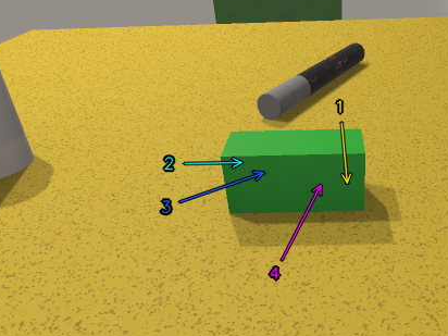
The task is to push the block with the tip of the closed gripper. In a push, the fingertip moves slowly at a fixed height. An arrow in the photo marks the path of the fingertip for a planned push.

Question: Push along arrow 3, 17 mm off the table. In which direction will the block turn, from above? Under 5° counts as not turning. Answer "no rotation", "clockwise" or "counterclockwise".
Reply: clockwise
